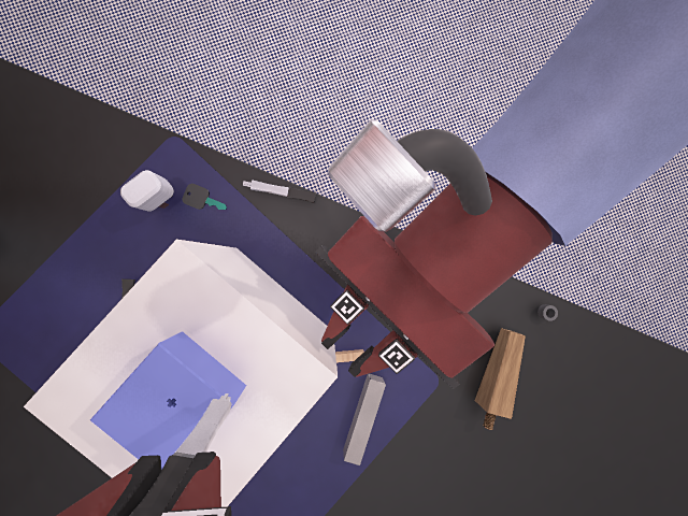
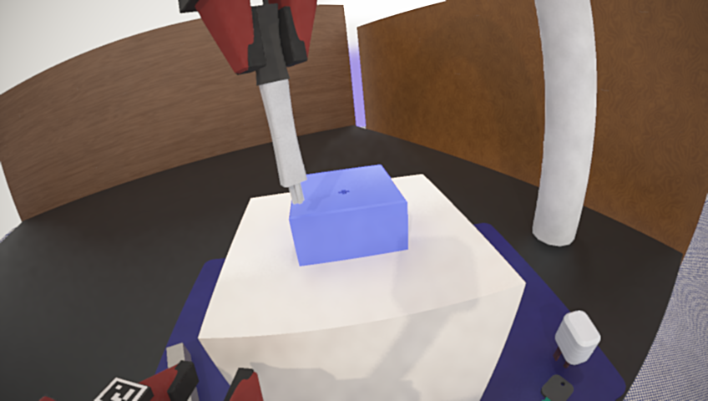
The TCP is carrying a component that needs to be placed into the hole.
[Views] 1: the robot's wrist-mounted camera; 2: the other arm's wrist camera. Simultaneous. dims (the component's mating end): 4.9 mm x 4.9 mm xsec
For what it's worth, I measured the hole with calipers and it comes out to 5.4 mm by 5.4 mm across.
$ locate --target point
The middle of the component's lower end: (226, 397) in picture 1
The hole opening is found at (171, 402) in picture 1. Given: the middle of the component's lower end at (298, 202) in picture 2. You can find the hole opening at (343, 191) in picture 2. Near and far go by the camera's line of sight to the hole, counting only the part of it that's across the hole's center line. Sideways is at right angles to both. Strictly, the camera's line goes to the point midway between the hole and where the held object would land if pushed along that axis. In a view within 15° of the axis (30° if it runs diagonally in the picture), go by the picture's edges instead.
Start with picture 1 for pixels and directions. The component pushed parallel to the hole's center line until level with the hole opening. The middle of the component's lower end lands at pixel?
(232, 389)

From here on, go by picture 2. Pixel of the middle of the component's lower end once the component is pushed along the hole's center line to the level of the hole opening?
(302, 222)

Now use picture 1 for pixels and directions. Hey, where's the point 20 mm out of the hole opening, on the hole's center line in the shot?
(149, 422)

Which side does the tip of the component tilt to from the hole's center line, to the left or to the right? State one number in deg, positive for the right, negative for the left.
-2

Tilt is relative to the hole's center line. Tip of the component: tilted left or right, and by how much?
Left by 2°

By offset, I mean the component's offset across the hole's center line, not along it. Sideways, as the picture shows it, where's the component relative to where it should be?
Too far right

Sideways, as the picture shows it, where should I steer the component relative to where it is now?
Further left

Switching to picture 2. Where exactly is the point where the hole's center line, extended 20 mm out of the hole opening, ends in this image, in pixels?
(339, 153)

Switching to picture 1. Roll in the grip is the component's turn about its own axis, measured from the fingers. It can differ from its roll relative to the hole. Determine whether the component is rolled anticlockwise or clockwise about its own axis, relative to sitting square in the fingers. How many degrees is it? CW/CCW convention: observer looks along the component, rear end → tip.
Unclear from this view: probably between 38° clockwise and 10° clockwise. I'd look again from closer, or from another side.

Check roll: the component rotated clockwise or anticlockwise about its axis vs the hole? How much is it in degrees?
Can't tell exactly from this view: probably between 9° anticlockwise and 37° anticlockwise. A closer look or another angle would help.

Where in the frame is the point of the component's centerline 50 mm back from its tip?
(184, 465)

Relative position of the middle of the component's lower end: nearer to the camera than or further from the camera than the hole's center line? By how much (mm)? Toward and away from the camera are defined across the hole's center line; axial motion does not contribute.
Nearer, 26.8 mm

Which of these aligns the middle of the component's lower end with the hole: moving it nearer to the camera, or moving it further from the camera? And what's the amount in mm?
Further, 26.8 mm

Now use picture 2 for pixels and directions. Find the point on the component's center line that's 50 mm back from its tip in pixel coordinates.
(272, 79)

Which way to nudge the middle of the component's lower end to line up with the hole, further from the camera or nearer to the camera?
Further
